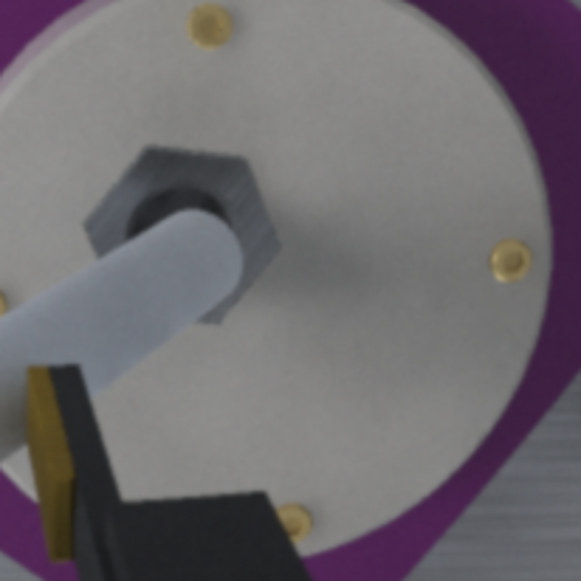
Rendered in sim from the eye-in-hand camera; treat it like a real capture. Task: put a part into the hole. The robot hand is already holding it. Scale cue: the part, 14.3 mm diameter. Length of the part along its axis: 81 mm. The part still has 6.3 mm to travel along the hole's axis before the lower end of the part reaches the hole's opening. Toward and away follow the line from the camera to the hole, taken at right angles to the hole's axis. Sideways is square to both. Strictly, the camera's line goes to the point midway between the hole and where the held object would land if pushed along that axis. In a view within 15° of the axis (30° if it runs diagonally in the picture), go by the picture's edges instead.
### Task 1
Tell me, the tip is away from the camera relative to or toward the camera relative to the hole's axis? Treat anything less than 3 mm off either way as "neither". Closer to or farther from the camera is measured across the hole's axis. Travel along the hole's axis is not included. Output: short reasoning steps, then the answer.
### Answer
Tip at (197, 257), hole at (183, 237)
Gap along the axis ≈ 6.3 mm
Pushed straight in, it lands at (191, 246)
Its miss has a component of 11.9 px away from the camera
Scale that way ≈ 6.4 px/mm
Offset = 11.9 / 6.4 = 1.9 mm
So: neither

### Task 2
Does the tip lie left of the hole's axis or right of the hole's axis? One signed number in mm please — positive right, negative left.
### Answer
0.5

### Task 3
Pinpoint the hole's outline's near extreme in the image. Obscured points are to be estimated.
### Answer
(162, 194)

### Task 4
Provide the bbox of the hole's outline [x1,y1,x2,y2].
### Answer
[133, 189, 232, 285]

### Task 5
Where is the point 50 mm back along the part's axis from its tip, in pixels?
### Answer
(14, 379)
